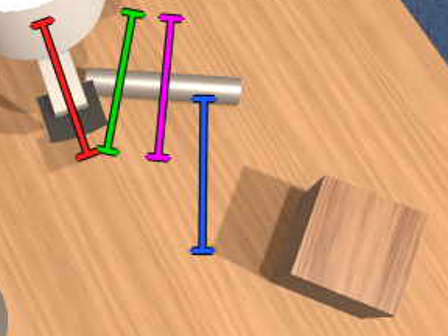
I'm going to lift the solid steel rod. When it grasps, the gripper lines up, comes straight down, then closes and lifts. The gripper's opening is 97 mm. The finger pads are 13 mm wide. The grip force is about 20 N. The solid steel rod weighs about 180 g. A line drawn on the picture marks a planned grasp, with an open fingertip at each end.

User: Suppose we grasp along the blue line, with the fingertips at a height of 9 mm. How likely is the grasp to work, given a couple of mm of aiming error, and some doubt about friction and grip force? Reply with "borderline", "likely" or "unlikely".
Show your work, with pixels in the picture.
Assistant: Open fingertips: [202, 250] and [203, 98]
Way in: a finger hits the solid steel rod at [214, 89].
Answer: unlikely
